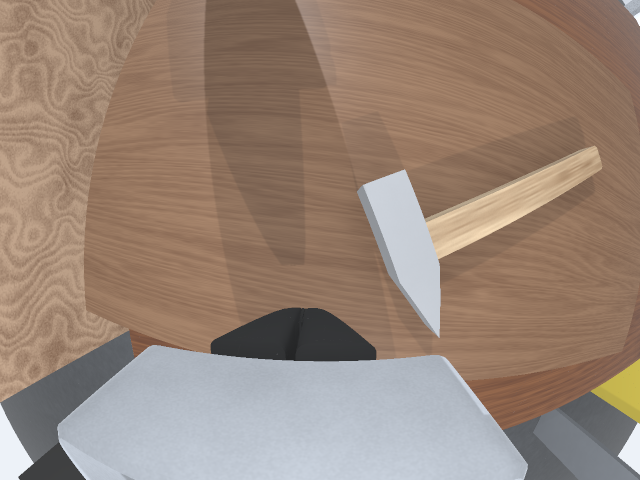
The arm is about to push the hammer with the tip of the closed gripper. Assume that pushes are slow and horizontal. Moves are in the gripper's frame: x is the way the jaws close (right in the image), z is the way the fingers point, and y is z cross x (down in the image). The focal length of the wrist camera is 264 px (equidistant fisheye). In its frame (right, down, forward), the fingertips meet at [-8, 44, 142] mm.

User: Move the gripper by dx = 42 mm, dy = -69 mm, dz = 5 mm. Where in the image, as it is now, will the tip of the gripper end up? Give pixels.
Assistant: [382, 193]

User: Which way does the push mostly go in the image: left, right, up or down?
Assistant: up

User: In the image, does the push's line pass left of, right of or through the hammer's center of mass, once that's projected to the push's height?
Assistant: Left of it

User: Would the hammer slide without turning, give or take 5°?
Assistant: No.

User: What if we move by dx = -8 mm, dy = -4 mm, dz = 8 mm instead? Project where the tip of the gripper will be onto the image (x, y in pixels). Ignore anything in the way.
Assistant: [291, 307]

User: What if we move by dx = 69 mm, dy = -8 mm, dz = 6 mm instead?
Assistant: [421, 298]

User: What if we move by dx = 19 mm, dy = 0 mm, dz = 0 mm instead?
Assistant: [338, 319]

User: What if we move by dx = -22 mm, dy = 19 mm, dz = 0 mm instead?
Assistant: [268, 347]

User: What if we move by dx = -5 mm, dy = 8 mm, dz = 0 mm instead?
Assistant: [295, 331]

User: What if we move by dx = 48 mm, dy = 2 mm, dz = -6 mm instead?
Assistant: [392, 326]
